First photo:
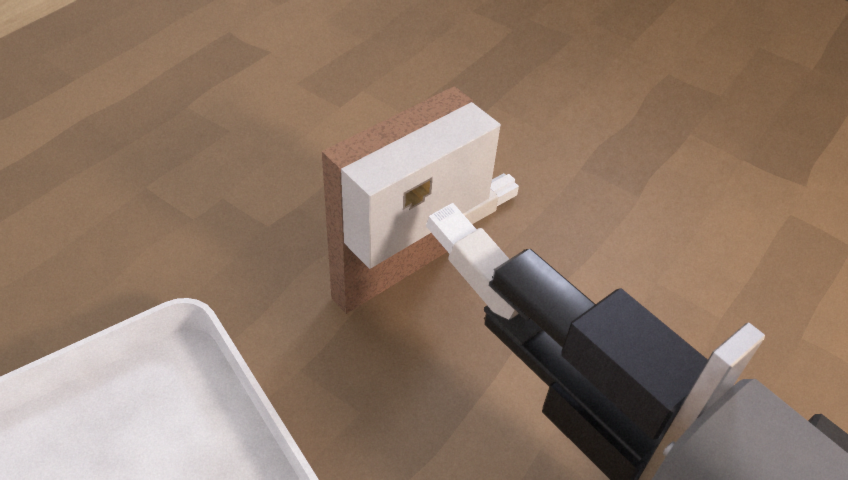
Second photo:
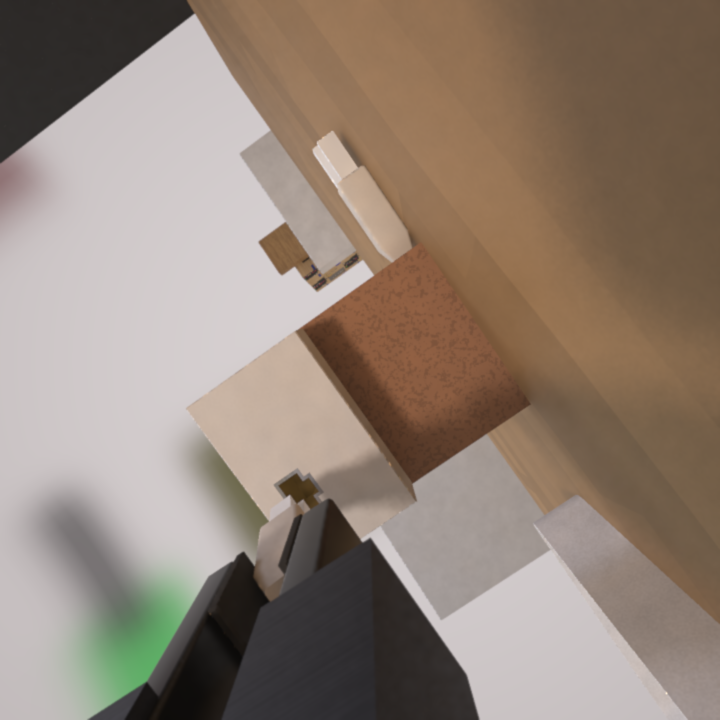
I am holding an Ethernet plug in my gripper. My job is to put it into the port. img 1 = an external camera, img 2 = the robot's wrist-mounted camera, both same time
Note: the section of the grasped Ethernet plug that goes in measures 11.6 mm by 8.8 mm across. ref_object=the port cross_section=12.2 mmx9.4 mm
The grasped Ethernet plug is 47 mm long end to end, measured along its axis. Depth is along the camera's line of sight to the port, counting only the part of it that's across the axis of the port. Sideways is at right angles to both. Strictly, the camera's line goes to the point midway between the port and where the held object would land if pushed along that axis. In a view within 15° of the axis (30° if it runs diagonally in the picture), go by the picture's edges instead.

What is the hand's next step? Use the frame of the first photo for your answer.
Tilt the Ethernet plug's back end 7° toward the top of the picture and 9° nearer to the camera, pivoting on its leading end. Shift the Ethernet plug 1.4 mm further from the camera. Then slide it straight in.
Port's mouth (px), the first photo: [417, 193]
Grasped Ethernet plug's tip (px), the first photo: [439, 214]
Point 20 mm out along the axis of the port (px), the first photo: [451, 224]
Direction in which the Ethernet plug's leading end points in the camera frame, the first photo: [-0.61, -0.72, 0.34]
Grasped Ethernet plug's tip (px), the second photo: [292, 517]
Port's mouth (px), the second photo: [298, 494]
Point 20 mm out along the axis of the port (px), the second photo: [289, 522]
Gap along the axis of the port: 13.9 mm
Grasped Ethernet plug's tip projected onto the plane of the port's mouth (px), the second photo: [298, 499]
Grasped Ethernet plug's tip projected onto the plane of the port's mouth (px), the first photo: [415, 192]
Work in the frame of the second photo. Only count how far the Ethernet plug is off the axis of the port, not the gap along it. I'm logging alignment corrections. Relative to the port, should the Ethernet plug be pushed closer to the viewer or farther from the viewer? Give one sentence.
It should be pushed closer to the viewer.
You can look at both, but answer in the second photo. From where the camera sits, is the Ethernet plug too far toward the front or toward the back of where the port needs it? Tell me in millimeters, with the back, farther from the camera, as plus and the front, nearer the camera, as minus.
+1.4 mm
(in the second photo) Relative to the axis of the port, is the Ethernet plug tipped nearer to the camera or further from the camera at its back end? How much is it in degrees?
9° nearer
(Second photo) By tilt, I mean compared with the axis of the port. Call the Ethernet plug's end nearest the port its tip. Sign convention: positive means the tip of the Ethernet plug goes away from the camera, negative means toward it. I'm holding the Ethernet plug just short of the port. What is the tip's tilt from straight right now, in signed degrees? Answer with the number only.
9
